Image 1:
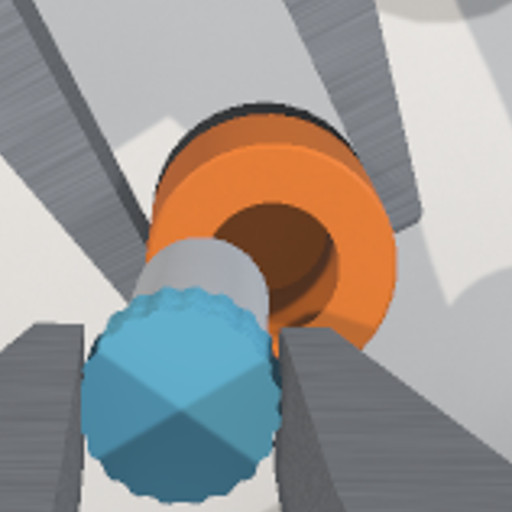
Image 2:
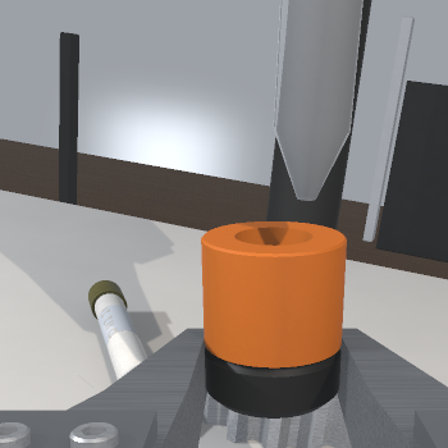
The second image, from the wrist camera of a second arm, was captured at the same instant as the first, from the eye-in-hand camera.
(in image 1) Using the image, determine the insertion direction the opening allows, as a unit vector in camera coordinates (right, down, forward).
[0.05, -0.31, 0.95]
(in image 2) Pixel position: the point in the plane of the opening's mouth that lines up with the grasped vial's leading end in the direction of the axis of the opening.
(305, 241)
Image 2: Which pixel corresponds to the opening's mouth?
(273, 235)
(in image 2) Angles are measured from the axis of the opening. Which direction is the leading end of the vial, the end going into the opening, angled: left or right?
left
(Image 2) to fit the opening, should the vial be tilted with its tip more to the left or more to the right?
right
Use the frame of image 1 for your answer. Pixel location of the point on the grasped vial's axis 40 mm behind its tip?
(179, 403)
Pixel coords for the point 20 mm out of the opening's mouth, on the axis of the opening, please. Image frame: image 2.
(274, 112)
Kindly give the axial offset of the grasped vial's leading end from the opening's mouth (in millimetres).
7.0 mm
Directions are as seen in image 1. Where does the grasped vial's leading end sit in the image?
(207, 274)
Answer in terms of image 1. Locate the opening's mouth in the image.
(271, 269)
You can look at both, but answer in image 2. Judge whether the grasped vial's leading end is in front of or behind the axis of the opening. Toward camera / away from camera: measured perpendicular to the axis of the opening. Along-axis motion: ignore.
In front
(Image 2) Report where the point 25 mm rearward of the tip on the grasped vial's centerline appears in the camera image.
(319, 28)
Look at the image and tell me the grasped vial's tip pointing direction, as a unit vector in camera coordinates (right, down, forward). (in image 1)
[0.11, -0.31, 0.95]
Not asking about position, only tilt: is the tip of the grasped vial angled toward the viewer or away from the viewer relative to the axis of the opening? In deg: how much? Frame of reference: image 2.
Away, 1°
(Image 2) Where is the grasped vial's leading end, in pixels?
(306, 198)
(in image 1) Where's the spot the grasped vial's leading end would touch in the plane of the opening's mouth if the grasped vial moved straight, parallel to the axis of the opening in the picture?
(207, 257)
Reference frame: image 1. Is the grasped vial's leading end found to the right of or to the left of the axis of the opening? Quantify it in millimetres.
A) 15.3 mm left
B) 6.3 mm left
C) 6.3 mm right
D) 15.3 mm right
B
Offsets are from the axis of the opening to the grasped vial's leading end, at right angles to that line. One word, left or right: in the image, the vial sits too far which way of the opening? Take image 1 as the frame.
left
